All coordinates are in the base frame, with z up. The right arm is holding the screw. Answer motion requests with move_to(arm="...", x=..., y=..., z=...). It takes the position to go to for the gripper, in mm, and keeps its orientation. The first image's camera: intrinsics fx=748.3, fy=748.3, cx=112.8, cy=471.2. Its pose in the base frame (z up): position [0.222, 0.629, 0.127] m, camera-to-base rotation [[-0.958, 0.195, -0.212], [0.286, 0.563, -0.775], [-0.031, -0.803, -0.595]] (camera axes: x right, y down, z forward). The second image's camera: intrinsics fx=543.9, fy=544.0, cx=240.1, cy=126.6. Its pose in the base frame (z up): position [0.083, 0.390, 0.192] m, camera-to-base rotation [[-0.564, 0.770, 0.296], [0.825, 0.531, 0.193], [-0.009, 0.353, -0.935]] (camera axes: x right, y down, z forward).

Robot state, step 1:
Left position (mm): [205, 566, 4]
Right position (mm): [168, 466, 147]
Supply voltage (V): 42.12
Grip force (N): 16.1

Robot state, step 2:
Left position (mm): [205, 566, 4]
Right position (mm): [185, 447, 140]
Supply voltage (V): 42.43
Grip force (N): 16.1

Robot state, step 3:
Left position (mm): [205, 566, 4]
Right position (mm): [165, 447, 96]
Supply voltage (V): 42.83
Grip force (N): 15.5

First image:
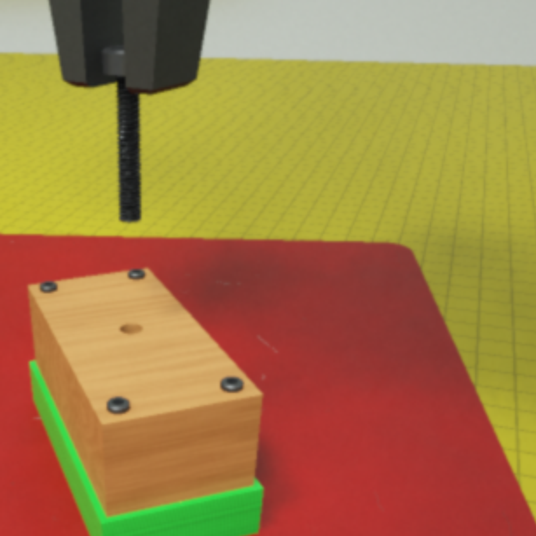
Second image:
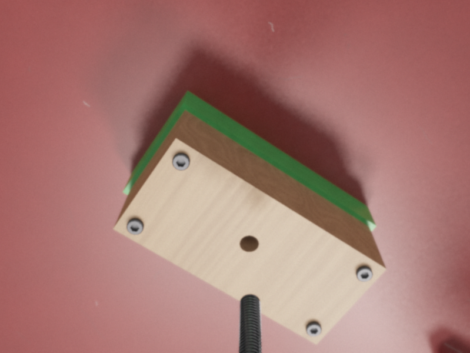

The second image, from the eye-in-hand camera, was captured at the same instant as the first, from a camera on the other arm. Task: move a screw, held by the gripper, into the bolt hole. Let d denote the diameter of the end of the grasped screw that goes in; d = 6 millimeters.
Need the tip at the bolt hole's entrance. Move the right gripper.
move_to(arm="right", x=165, y=447, z=66)

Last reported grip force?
15.5 N
